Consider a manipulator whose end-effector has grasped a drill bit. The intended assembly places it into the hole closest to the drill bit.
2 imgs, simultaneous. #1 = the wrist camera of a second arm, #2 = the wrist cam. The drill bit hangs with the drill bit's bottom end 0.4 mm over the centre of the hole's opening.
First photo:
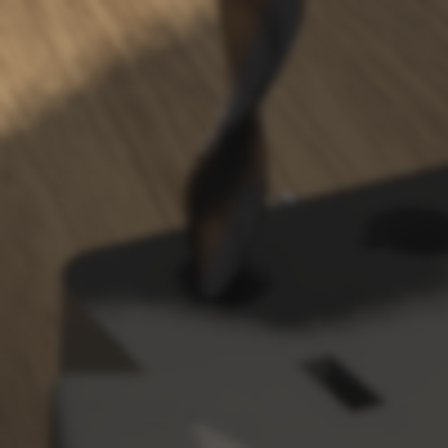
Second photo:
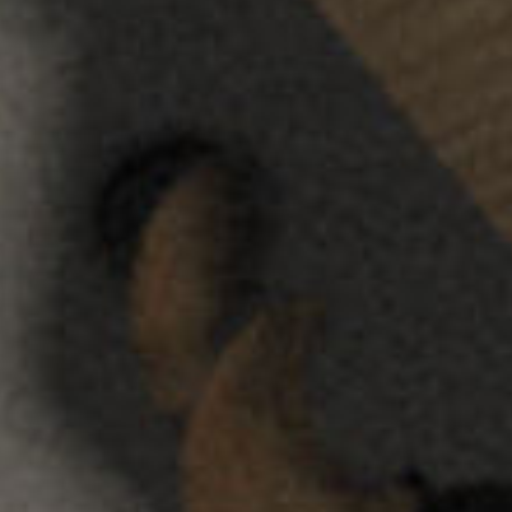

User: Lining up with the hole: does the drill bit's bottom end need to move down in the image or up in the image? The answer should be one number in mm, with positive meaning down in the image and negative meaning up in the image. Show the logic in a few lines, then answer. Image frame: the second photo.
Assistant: Leading end at (182, 198), hole at (180, 227)
Gap along the axis ≈ 0.4 mm
Pushed straight in, it lands at (181, 197)
Its miss has a component of 30.0 px up in the image
Scale that way ≈ 14.92 px/mm
Offset = 30.0 / 14.92 = 2.0 mm
Answer: +2.0

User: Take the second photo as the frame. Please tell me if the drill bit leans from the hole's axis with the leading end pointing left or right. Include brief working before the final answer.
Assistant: Leading end at (182, 198)
50 mm back along its center line: (282, 478)
If it were straight, that would be at (252, 383)
The difference has a component of 34.0 px right
At about 19.21 px/mm, that's 34.0 / 19.21 = 1.8 mm
Its tail end leans asin(1.8 / 50) = 2° that way, so its leading end points left
Answer: Left

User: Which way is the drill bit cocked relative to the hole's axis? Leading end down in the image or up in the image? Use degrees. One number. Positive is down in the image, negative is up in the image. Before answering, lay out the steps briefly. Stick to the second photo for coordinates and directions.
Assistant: Leading end at (182, 198)
50 mm back along its center line: (282, 478)
If it were straight, that would be at (252, 383)
The difference has a component of 95.9 px down in the image
At about 18.67 px/mm, that's 95.9 / 18.67 = 5.1 mm
Its tail end leans asin(5.1 / 50) = 6° that way, so its leading end points up in the image
Answer: -6
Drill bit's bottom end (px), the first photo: (209, 275)
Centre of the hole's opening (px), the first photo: (223, 280)
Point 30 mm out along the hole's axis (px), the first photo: (236, 83)
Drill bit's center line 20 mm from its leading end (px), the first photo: (233, 147)
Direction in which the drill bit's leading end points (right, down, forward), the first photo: [-0.10, 0.87, 0.48]
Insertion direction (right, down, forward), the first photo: [0.01, 0.87, 0.49]
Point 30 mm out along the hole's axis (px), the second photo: (217, 330)
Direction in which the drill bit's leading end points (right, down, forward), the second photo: [-0.04, -0.45, 0.89]
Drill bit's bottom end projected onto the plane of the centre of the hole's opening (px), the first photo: (209, 278)

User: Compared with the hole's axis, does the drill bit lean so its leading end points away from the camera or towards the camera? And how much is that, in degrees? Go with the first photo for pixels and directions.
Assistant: 1 deg towards

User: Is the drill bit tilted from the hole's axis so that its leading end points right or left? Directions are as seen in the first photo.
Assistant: Left

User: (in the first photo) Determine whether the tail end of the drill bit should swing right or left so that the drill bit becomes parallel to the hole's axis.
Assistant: Left
